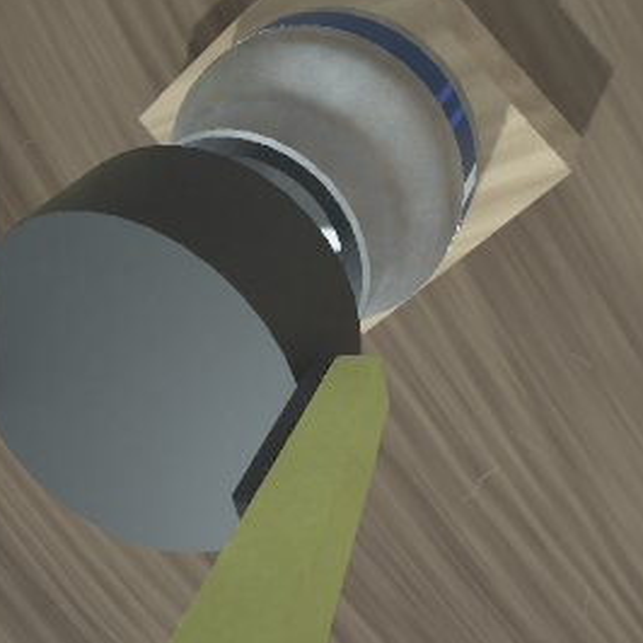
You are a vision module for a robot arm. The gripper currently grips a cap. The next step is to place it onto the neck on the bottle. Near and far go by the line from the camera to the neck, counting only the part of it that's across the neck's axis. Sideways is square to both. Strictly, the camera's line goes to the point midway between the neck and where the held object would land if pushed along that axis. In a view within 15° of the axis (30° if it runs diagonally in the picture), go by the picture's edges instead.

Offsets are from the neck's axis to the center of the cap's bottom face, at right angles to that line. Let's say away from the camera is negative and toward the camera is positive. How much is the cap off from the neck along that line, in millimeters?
-0.7 mm
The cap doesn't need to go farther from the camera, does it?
No, it doesn't.
